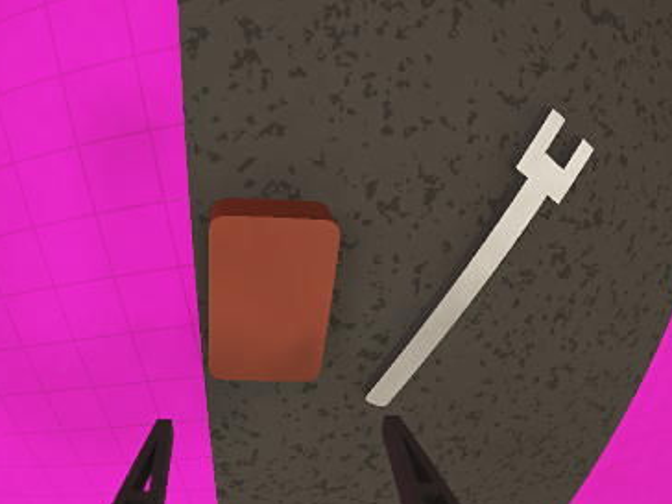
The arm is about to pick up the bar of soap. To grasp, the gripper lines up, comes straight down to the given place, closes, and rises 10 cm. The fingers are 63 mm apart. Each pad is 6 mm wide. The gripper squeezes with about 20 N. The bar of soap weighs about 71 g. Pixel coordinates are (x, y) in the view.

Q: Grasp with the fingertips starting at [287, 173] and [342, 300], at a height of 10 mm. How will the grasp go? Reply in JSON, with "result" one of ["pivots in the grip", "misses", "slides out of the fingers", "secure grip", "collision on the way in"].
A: {"result": "slides out of the fingers"}
